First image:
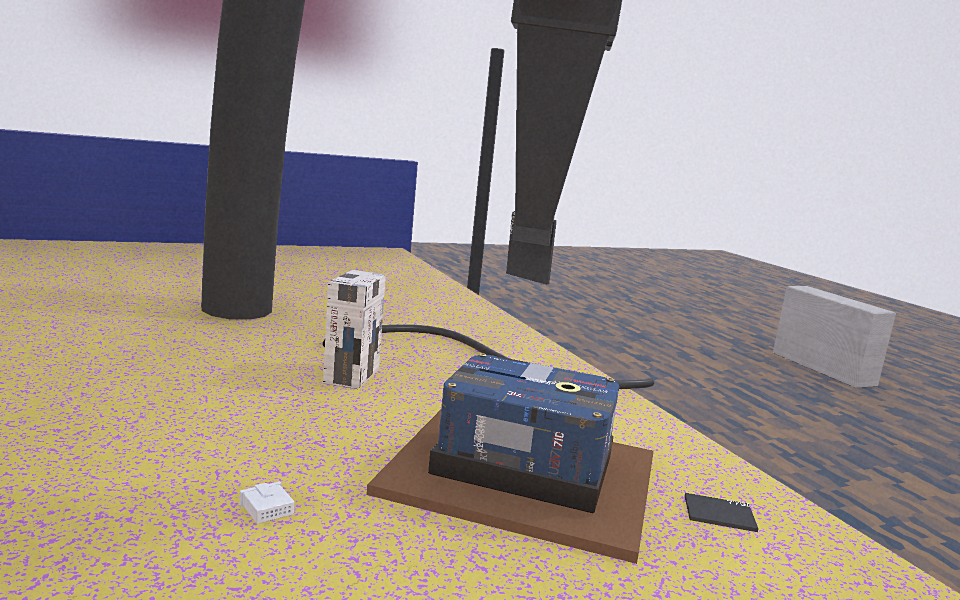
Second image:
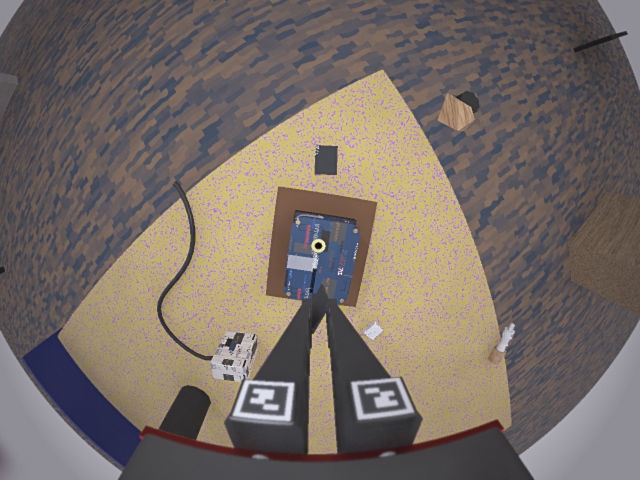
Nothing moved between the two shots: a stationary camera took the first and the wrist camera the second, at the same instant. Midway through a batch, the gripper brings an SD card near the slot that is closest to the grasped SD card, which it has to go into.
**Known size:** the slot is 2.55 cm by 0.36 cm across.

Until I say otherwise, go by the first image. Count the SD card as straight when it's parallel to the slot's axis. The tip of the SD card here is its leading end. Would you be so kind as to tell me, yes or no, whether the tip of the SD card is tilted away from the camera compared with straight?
Yes

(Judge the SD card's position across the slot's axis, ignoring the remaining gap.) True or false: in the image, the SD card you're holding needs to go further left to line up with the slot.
True

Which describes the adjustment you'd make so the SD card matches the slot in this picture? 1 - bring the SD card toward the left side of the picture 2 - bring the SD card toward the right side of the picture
1

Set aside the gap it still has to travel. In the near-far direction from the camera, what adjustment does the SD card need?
Move it farther from the camera.
